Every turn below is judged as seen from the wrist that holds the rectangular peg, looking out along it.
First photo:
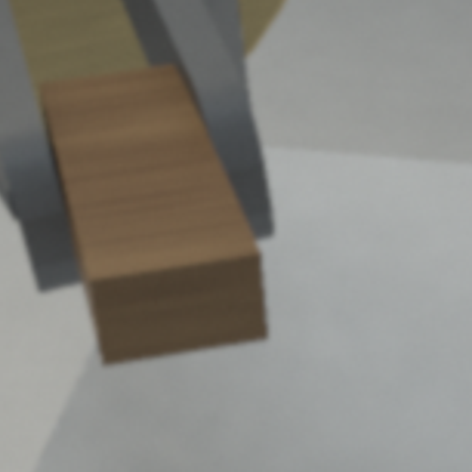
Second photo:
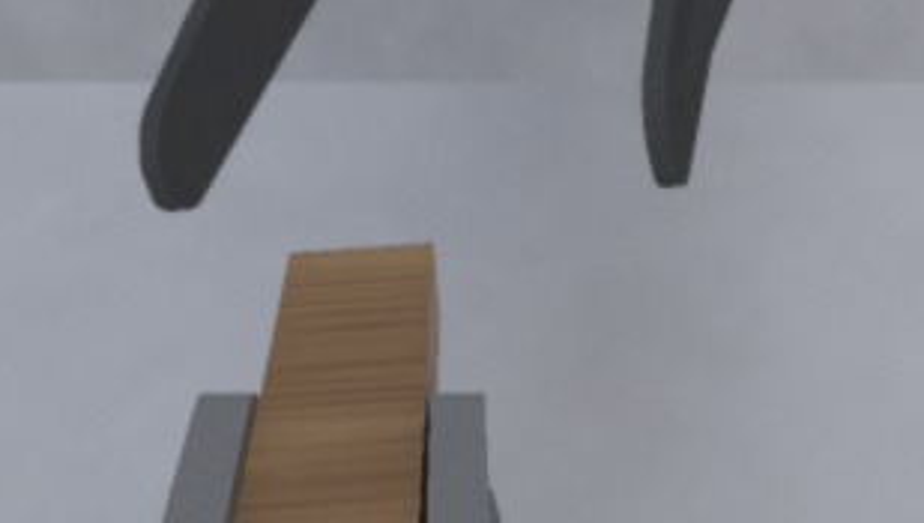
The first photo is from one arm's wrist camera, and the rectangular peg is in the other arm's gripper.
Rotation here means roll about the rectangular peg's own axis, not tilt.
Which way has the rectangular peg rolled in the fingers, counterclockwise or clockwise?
counterclockwise

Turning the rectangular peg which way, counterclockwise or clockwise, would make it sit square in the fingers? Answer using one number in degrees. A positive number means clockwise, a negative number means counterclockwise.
5
